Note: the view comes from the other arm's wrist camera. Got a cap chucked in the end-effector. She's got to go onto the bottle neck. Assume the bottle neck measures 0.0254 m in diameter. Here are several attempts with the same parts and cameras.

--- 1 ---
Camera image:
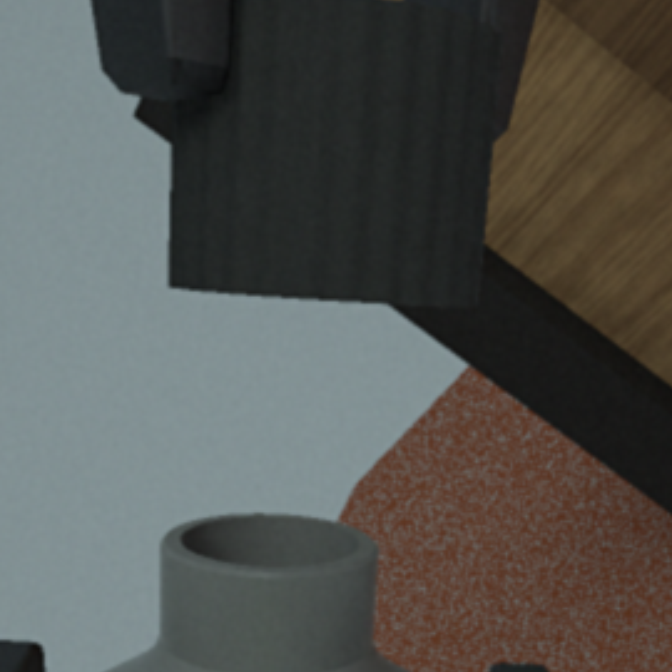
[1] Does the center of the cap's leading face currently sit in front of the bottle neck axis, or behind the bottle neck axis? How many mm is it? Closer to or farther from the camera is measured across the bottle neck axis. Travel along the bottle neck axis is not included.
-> in front, 7.6 mm

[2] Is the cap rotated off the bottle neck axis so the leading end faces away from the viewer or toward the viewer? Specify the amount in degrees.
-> toward, 1 deg

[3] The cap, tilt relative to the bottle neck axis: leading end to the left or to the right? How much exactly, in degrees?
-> left, 1 deg

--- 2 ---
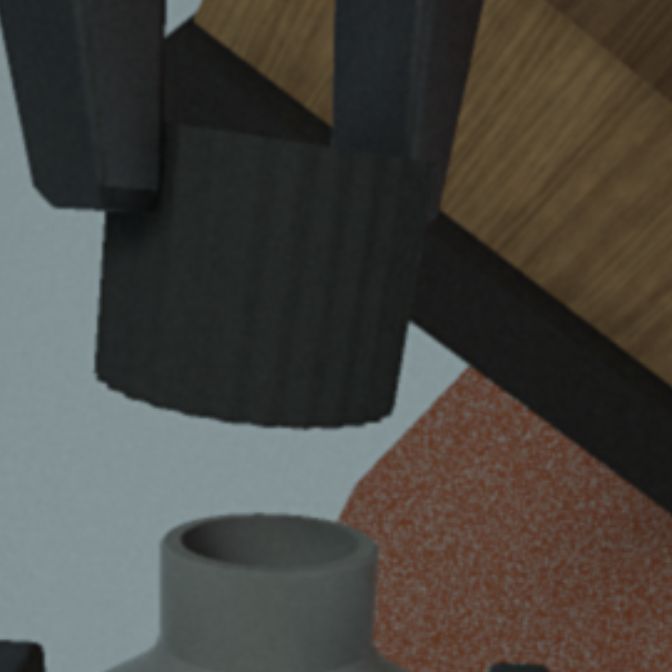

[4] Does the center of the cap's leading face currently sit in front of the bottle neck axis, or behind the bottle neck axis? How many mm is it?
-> in front, 6.7 mm

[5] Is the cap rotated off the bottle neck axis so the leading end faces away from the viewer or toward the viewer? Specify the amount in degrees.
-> away, 5 deg

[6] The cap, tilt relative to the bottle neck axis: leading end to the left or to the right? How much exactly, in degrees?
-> left, 5 deg

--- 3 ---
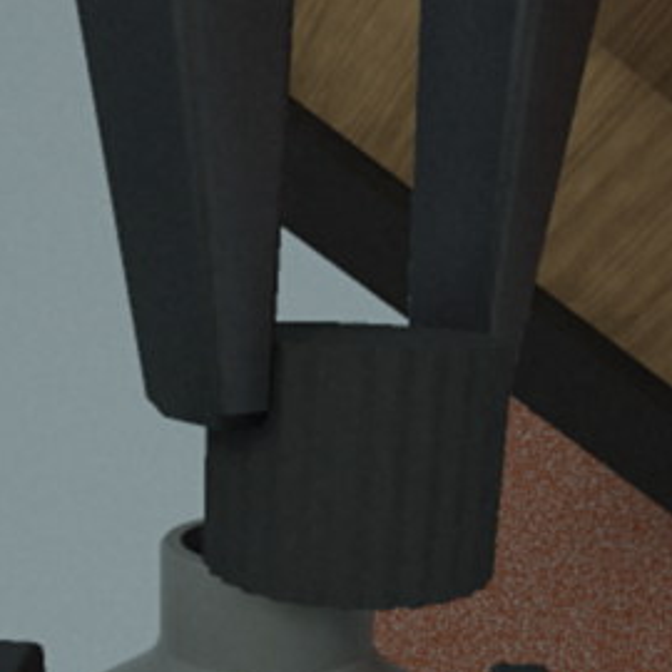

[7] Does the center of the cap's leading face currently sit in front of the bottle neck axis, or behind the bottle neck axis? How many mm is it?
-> in front, 7.8 mm

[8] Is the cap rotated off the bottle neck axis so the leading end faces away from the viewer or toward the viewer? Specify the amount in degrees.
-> 0 deg

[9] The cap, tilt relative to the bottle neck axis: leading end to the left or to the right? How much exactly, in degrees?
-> 0 deg

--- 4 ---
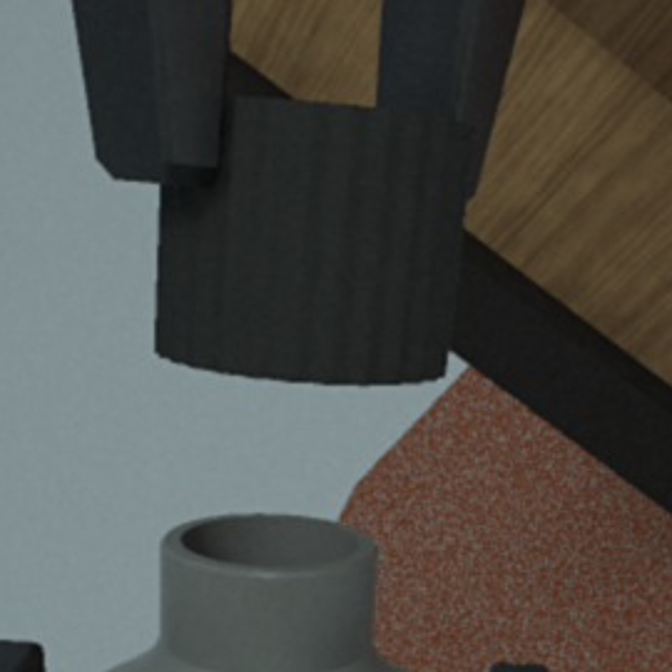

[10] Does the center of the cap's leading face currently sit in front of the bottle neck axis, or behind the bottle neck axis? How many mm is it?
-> in front, 3.1 mm

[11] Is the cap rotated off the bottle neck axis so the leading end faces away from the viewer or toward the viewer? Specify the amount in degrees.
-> away, 2 deg

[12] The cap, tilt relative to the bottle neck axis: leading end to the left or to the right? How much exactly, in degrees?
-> left, 2 deg

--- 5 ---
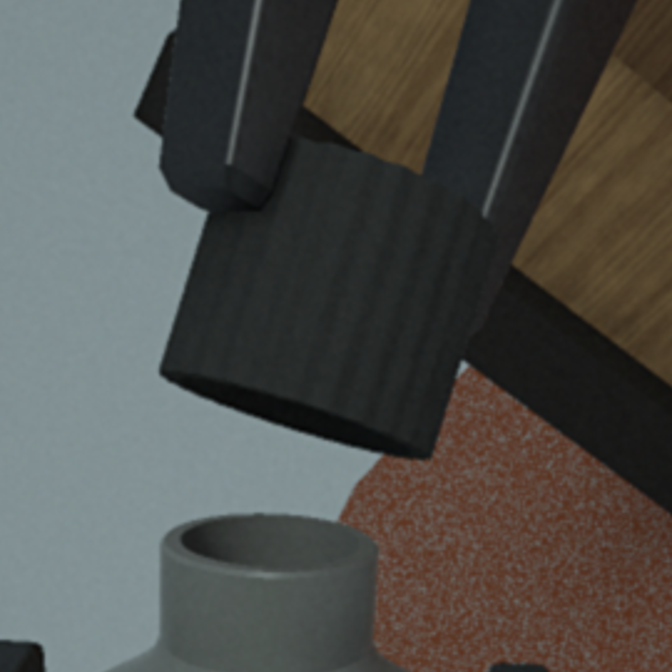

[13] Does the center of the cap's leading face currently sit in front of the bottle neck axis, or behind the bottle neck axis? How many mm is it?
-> in front, 2.3 mm

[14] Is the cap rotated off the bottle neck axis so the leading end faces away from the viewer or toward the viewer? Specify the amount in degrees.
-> toward, 15 deg

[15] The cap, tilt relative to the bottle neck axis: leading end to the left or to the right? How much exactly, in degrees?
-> left, 15 deg
